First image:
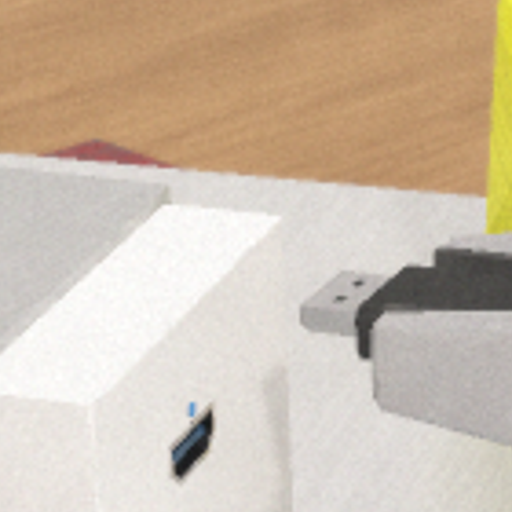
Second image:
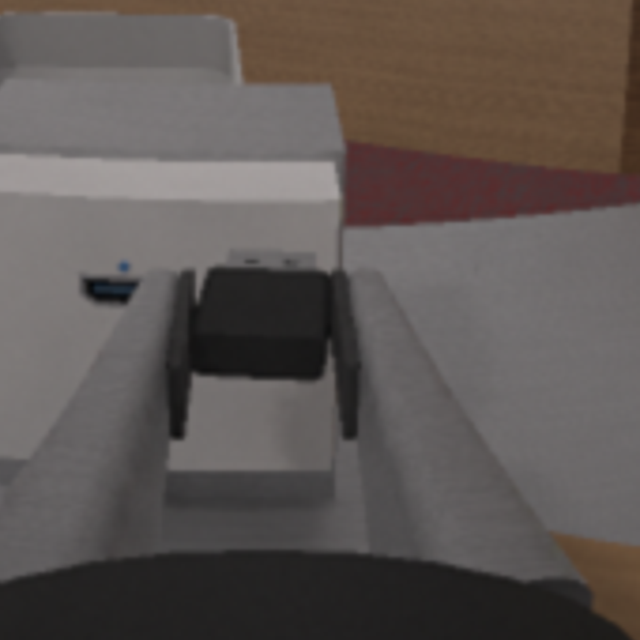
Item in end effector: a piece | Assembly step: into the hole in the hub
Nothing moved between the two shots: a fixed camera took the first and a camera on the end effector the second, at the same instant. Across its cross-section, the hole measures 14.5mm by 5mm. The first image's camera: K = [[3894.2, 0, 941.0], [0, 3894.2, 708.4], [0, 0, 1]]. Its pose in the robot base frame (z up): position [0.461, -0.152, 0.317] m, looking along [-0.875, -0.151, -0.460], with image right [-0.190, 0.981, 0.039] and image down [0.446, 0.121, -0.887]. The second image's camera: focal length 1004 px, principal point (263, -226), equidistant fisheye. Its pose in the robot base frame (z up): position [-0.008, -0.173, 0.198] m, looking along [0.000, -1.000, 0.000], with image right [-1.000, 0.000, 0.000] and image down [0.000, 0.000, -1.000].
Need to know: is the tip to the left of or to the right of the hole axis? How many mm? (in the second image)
23.8 mm right
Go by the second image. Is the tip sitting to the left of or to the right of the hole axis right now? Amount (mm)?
23.8 mm right
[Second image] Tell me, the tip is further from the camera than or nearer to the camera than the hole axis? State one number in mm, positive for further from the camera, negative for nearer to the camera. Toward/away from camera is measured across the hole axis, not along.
-14.9
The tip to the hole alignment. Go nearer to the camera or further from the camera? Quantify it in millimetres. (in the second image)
14.9 mm further
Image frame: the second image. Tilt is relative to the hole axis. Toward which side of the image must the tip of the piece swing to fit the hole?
Left
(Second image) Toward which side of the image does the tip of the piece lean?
Right
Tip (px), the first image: (320, 302)
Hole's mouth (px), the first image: (192, 446)
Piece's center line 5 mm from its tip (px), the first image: (355, 307)
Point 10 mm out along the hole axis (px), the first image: (265, 455)
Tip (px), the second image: (273, 262)
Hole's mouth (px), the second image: (125, 292)
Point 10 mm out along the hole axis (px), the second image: (117, 320)
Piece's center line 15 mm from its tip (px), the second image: (265, 307)
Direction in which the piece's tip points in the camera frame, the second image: [0.08, 0.01, 1.00]
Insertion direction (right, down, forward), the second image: [0.00, 0.00, 1.00]
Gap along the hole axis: 9.2 mm
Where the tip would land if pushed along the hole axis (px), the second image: (272, 237)
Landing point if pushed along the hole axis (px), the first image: (255, 295)
